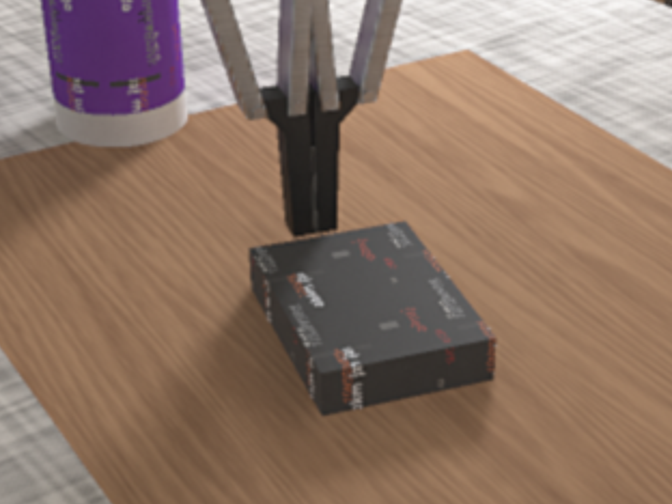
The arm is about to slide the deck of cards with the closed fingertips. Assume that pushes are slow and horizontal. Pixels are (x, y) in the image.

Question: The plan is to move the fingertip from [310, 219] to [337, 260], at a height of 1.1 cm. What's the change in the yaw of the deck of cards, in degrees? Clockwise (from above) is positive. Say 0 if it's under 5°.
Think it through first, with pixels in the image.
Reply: In the image, it goes mostly down.
The center of mass is at [366, 311]. Projected to the push's height, it's at [366, 305].
The push's line passes through the center of mass.
Pushing down, through the center of mass, slides it with almost no turn.
Answer: 0
